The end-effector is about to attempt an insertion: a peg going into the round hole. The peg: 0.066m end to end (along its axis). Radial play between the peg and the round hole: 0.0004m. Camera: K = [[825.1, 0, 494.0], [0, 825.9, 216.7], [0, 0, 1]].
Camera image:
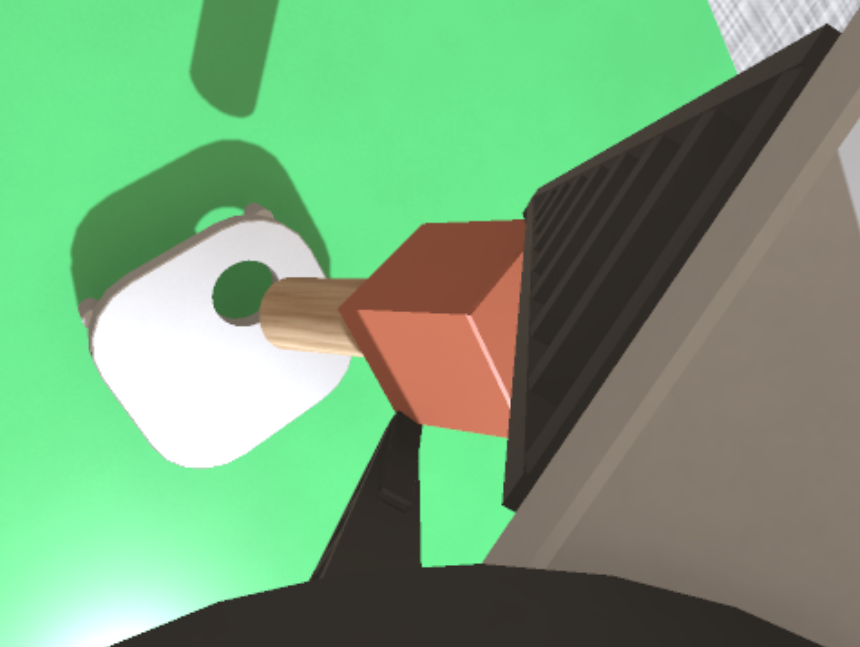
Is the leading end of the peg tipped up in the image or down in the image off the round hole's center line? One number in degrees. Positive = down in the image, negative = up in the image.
10
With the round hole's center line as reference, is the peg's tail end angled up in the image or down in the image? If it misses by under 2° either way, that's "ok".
Up
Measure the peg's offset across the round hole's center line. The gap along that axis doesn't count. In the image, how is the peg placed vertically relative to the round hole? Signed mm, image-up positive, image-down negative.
+2 mm
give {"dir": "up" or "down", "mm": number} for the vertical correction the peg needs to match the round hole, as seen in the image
{"dir": "down", "mm": 2}
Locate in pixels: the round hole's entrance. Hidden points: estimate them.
(247, 293)
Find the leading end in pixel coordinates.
(289, 313)
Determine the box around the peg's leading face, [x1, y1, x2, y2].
[259, 277, 317, 349]
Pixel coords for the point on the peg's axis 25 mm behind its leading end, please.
(368, 317)
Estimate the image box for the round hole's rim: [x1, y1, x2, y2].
[212, 260, 280, 326]
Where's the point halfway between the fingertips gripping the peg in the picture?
(471, 319)
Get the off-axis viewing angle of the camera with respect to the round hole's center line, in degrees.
23
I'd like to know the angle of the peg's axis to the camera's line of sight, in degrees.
39
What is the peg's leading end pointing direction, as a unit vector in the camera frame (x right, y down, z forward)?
[-0.79, 0.04, 0.61]
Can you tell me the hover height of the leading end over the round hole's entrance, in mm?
24
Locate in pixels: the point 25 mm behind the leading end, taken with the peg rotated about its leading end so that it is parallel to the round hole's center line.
(330, 350)
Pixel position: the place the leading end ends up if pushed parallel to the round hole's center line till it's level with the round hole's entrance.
(257, 284)
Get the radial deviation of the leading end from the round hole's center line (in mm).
3
